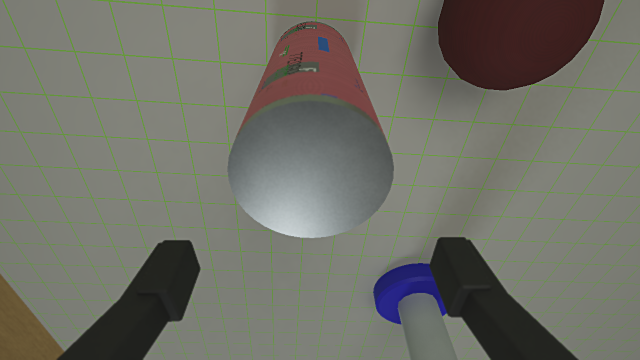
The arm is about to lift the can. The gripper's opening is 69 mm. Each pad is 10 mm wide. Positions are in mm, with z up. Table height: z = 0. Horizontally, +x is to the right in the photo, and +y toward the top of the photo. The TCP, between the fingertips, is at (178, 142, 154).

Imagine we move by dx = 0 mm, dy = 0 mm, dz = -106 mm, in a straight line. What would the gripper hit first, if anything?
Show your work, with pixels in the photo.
Path of the gripper's tip: (315, 253) to (314, 110)
Height above the table: 154 mm to 48 mm
After 91 mm, the body of the gripper hits the can at (238, 201).
Answer: The can

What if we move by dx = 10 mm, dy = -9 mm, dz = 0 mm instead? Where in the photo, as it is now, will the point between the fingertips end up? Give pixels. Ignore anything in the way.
(347, 271)

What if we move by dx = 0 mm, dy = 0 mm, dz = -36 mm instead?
(314, 180)
